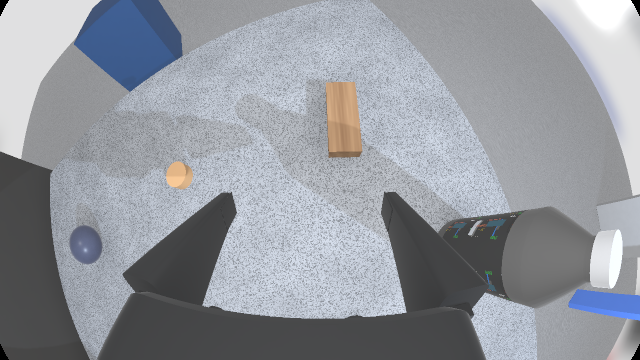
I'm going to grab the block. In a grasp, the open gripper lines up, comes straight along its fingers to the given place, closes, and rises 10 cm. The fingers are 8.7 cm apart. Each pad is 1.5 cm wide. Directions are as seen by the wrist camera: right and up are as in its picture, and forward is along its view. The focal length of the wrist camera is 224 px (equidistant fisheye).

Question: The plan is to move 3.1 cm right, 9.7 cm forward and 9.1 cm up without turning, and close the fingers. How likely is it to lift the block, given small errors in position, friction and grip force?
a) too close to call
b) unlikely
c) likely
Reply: c

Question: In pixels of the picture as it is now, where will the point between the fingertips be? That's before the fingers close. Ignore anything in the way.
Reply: [342, 105]

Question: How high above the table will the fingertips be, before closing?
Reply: 1.5 cm
